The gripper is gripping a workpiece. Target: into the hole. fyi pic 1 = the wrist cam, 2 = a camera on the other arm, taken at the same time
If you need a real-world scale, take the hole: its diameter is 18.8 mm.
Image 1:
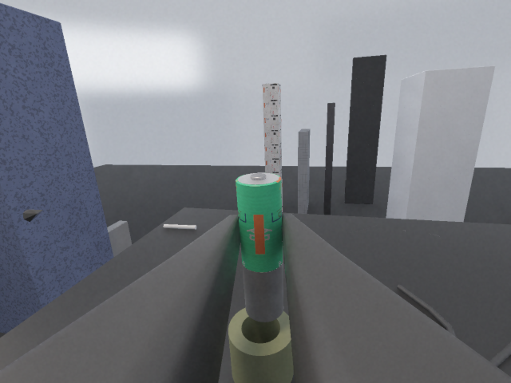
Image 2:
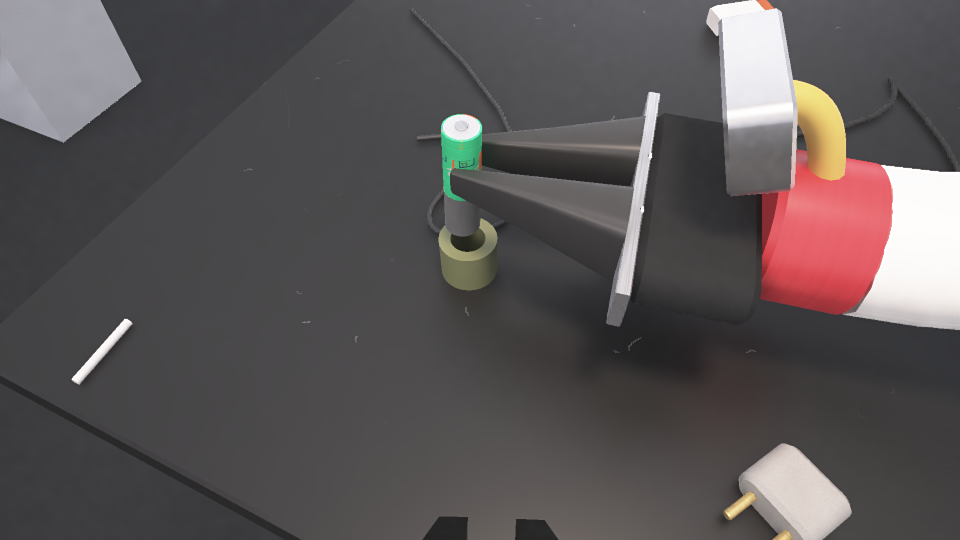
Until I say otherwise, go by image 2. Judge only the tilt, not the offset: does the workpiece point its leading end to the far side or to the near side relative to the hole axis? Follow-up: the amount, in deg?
1 degree to the far side
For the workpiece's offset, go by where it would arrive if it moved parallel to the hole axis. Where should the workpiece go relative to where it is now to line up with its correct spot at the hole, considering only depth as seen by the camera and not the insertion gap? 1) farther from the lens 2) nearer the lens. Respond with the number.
2
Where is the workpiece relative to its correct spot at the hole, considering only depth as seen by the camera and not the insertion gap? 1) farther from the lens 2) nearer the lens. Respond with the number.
1
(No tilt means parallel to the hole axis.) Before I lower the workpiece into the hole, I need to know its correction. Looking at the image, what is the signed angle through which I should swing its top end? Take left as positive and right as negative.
2°
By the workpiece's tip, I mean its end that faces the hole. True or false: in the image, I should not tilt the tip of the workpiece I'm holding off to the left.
True
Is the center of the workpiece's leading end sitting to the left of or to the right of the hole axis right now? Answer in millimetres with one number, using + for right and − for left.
-2.3
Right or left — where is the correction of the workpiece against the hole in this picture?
Right
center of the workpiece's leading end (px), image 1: (264, 307)
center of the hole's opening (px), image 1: (260, 327)
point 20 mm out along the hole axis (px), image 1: (259, 291)
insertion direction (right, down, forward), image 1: [0.04, 0.96, 0.29]
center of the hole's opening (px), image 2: (467, 238)
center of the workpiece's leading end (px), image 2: (462, 223)
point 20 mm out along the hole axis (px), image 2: (466, 212)
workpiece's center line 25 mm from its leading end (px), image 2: (462, 190)
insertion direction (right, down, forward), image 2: [0.02, 0.61, 0.79]
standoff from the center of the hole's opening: 8.6 mm
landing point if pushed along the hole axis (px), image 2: (463, 234)
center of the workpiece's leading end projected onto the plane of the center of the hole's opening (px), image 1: (265, 322)
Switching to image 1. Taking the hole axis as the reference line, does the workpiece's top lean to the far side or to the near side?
near side
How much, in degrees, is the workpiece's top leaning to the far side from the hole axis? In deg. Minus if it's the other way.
-2
